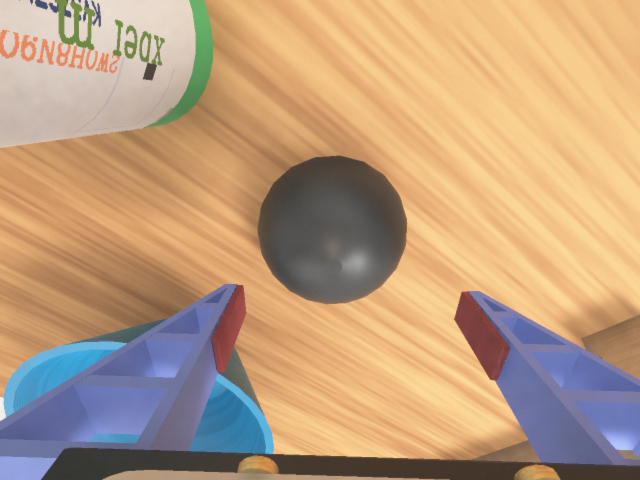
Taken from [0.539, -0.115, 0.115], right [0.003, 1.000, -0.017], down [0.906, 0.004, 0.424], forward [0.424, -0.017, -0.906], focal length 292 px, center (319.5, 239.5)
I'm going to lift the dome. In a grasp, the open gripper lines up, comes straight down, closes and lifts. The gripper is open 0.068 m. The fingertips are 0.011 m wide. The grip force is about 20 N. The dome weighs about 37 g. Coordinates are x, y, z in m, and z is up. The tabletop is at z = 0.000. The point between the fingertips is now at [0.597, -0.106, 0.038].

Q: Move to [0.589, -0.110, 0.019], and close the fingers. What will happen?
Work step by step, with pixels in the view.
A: Open fingertips: [245, 248] and [430, 253]
Their height above the table: 0.019 m
Way in: clear.
The fingers overlap it by 0.012 m from their tips.
They meet a corner or a slope.
That's too steep for friction to hold.
Answer: It slips out of the fingers as they lift.

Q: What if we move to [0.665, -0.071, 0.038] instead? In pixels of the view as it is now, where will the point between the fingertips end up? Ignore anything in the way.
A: [428, 435]

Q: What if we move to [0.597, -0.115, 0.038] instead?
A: [324, 301]

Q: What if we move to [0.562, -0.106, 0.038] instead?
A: [356, 197]

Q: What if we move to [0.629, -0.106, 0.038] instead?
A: [347, 372]

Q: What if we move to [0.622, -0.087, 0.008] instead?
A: [385, 305]

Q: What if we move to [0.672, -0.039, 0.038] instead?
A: [501, 446]
